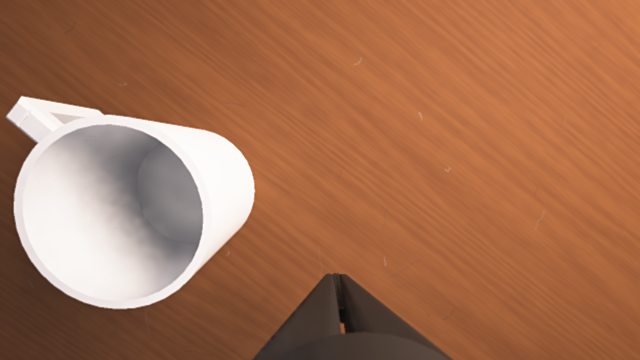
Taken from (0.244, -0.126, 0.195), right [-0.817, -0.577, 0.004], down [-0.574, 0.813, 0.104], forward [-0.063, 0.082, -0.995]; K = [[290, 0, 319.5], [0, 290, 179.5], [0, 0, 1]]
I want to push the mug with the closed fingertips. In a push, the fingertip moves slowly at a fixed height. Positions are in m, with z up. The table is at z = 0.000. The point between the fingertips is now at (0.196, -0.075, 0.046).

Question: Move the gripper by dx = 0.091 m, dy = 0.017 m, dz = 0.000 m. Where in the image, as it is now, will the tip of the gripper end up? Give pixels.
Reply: (175, 208)

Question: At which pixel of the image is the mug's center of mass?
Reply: (162, 190)

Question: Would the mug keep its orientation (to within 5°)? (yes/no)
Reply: yes
